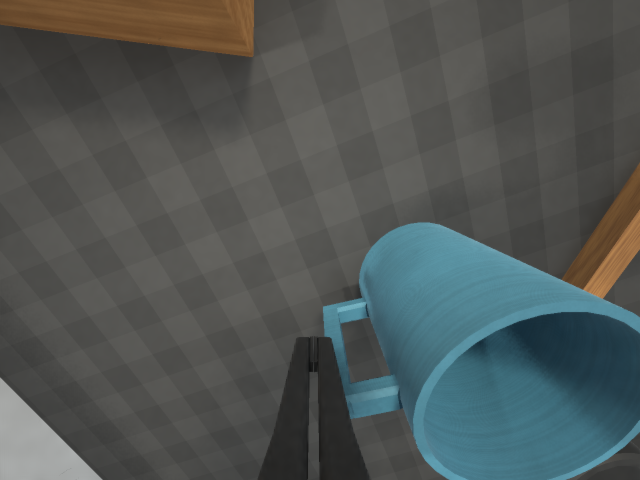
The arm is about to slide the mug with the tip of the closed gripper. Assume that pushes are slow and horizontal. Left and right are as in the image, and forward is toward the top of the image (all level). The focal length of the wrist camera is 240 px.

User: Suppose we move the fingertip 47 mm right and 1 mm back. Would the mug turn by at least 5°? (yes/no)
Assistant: no

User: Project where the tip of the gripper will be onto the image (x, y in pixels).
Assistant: [415, 340]

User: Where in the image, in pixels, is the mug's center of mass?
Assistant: [435, 314]
